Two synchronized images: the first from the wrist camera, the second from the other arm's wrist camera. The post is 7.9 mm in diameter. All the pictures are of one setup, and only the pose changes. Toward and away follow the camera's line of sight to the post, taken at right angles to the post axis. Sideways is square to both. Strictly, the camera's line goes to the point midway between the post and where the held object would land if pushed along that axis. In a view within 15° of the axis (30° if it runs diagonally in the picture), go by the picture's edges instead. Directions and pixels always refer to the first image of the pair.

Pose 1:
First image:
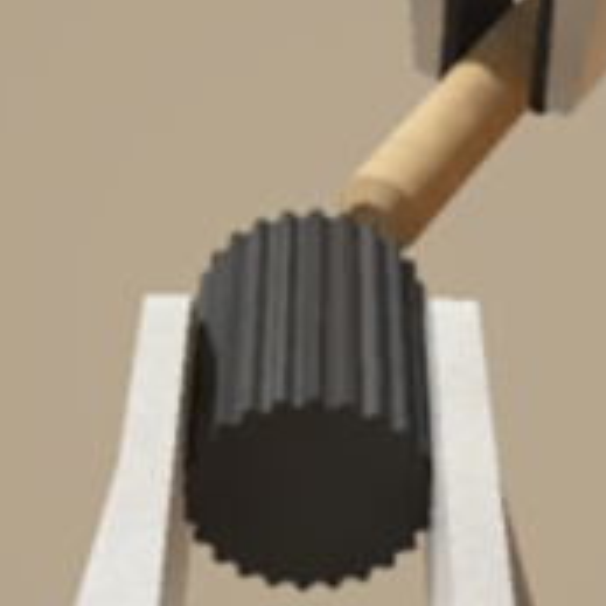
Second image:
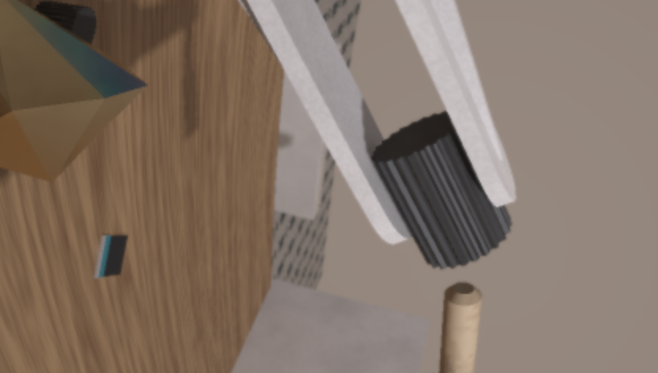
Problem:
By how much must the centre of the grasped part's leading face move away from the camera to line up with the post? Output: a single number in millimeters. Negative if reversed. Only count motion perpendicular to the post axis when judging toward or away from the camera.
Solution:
-1.1
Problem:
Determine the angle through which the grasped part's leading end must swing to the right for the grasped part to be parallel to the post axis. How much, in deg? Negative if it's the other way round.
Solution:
+22.6
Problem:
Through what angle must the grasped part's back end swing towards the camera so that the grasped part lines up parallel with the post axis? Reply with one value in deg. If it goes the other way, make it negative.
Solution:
-16.4

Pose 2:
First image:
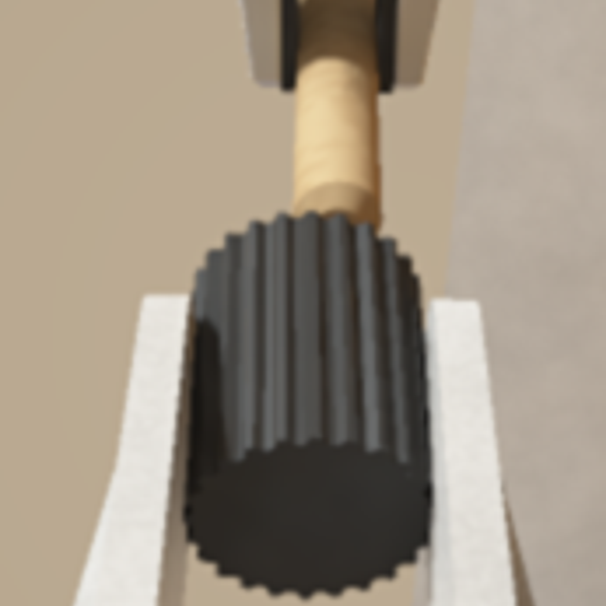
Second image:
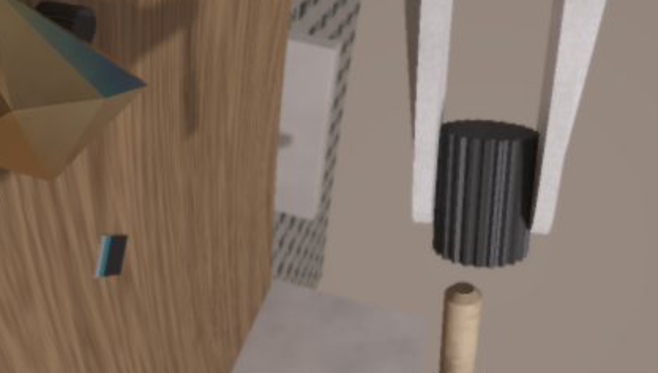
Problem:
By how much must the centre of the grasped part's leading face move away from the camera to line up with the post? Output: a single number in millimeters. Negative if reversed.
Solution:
0.0
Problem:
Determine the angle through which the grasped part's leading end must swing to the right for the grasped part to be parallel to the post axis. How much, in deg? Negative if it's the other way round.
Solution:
+1.3
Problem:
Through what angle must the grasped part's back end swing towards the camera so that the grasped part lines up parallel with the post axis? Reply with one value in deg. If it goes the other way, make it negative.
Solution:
+8.1

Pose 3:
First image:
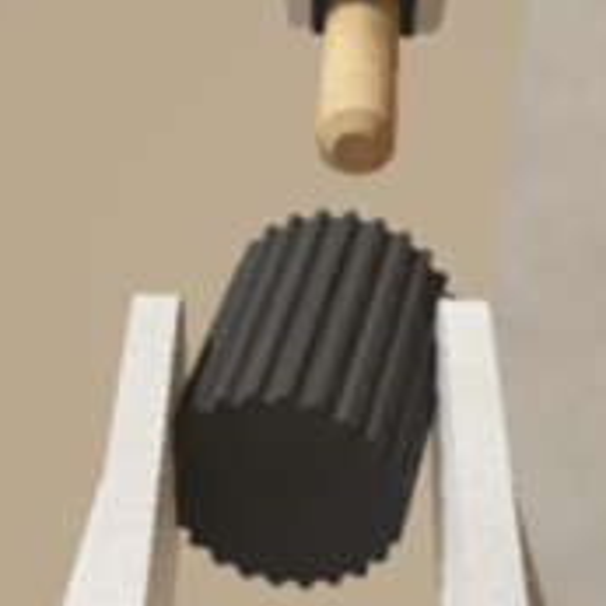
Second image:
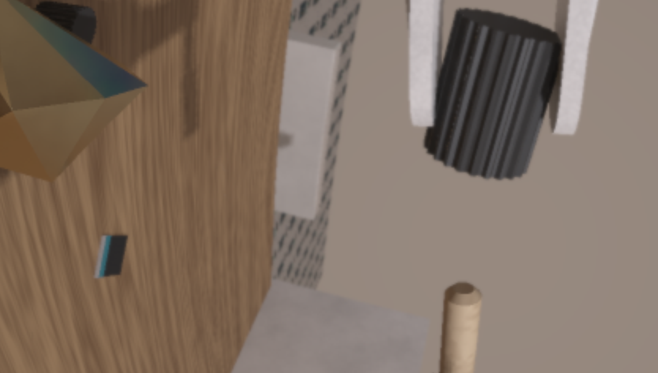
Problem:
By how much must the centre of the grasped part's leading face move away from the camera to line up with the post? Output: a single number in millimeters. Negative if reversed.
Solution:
+4.5
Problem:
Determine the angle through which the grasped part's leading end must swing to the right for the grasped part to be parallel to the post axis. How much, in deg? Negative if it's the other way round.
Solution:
-9.4
